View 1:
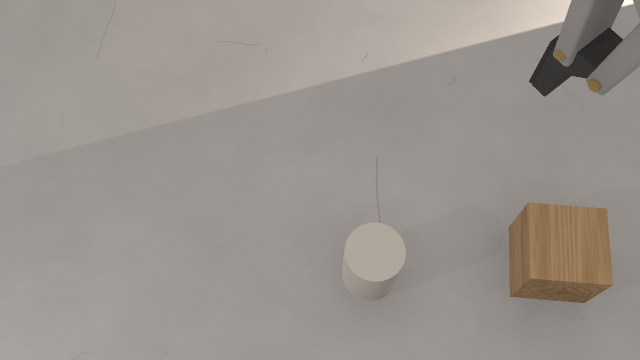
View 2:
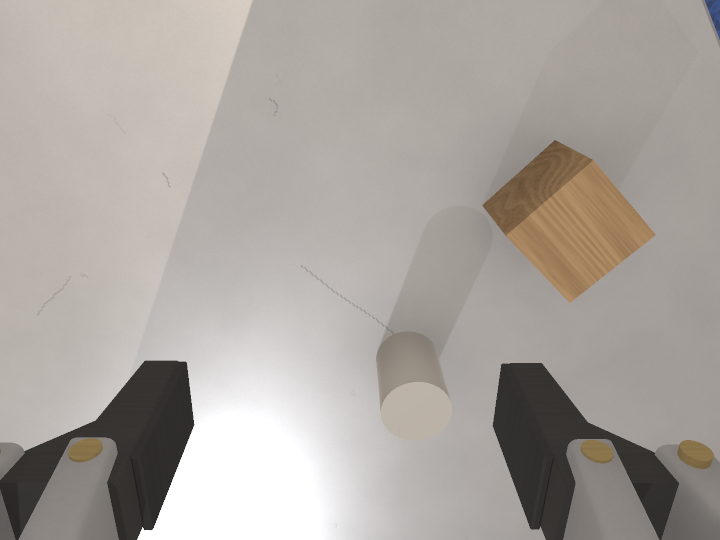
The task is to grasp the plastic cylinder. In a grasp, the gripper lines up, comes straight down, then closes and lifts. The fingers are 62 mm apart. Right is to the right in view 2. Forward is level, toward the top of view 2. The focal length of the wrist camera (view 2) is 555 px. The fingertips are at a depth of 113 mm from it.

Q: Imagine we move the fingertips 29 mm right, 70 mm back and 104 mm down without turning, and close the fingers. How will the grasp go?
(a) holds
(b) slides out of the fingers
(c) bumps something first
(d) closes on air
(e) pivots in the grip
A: a

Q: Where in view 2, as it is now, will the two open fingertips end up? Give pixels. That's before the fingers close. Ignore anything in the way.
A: (342, 383) and (487, 384)

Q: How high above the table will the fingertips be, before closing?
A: 26 mm
